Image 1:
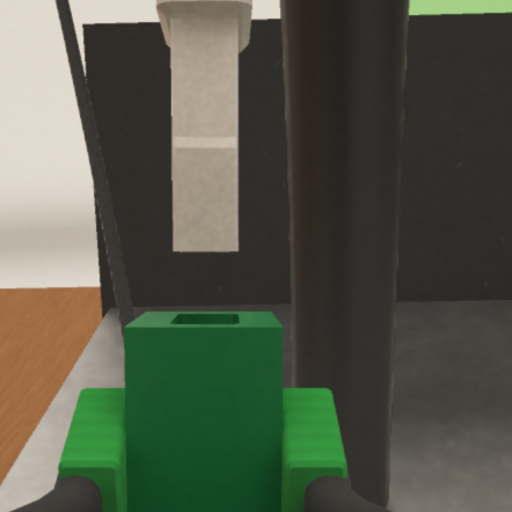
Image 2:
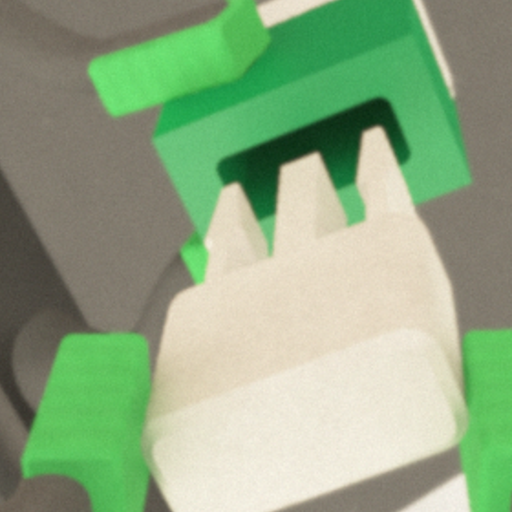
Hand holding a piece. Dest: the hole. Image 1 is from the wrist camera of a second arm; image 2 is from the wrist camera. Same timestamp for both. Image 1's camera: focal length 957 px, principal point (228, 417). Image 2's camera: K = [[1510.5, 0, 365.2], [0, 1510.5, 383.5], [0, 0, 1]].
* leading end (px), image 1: (207, 251)
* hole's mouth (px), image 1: (206, 318)
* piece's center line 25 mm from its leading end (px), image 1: (206, 28)
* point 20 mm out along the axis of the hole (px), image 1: (205, 145)
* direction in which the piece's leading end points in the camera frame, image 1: [0.00, 0.99, 0.17]
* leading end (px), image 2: (314, 190)
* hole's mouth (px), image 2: (313, 161)
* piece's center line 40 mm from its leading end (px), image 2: (305, 393)
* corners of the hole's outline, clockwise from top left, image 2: (211, 162), (386, 92), (415, 160), (243, 227)
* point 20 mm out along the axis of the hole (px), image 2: (310, 240)
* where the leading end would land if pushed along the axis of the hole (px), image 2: (315, 161)
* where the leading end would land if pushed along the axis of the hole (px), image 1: (207, 318)
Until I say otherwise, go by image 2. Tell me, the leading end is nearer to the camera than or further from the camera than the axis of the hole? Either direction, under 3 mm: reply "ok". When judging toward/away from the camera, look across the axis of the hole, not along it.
ok
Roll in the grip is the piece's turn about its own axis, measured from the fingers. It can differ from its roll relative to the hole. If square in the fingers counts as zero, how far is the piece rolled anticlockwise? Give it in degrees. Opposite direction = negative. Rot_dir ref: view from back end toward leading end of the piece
22
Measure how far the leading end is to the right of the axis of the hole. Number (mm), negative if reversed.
0.2
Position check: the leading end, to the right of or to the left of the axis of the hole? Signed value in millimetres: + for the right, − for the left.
0.2
